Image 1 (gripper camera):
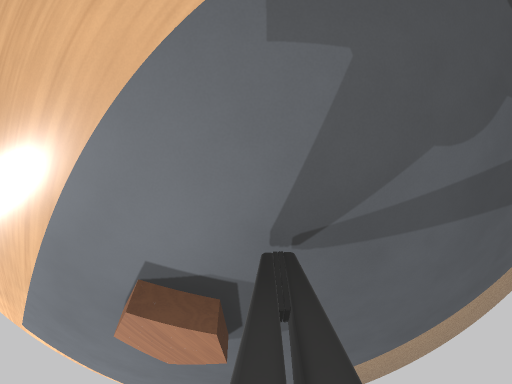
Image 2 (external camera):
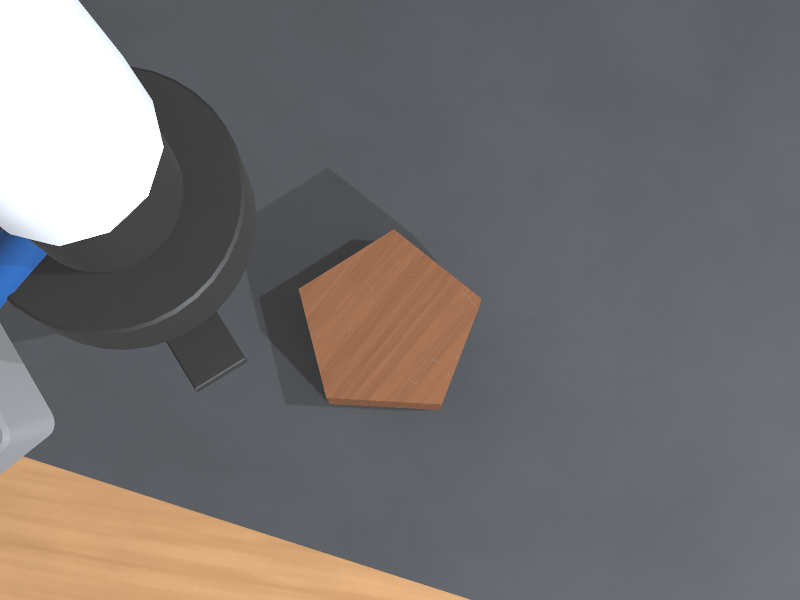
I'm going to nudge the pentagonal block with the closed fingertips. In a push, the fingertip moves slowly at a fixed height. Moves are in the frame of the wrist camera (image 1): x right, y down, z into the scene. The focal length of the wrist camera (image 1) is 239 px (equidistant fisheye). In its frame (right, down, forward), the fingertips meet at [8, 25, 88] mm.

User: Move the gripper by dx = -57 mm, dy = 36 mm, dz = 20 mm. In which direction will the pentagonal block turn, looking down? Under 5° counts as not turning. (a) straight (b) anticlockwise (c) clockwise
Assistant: b

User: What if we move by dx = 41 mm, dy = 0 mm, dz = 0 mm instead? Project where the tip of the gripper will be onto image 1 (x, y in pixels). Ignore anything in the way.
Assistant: [374, 253]
